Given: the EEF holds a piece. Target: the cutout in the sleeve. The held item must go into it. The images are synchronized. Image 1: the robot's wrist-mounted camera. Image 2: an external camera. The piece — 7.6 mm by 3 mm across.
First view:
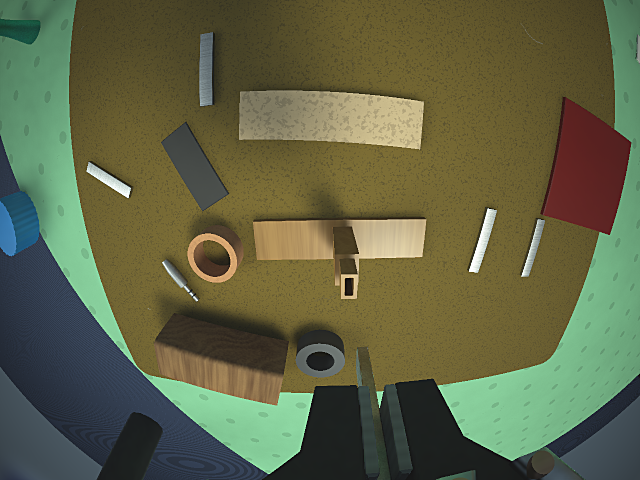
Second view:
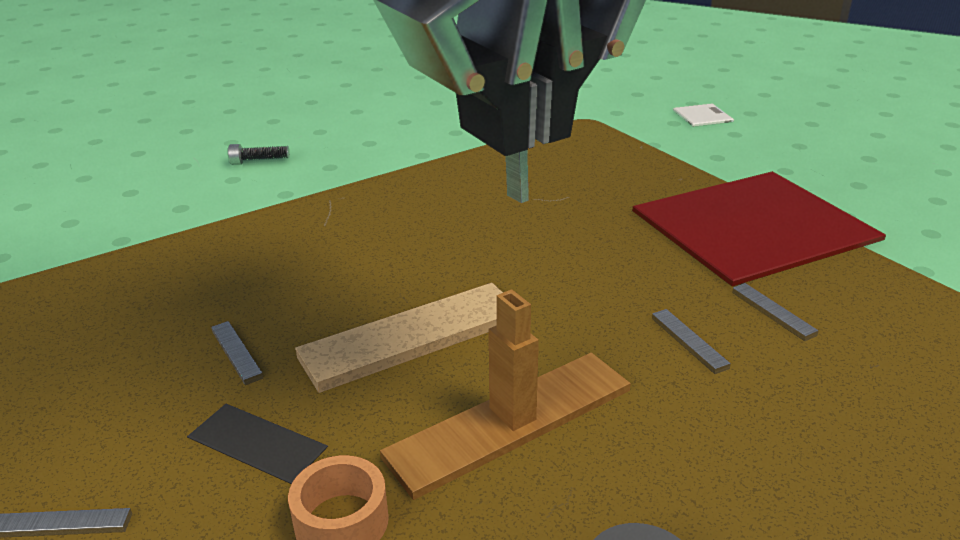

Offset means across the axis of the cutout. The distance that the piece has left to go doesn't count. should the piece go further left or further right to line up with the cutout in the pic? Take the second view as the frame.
further left

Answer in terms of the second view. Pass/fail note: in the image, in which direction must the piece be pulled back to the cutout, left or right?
Left

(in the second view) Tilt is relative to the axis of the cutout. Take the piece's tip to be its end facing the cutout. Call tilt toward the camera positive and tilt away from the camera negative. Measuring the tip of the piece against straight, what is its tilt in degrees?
+3°

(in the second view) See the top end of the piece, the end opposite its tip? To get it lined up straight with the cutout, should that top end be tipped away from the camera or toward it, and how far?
Toward the camera, 3 degrees.

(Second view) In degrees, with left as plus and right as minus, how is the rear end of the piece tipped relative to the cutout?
+2°

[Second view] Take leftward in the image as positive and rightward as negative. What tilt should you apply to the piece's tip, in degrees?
2°

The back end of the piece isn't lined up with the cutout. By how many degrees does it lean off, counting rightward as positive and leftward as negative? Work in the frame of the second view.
-2°
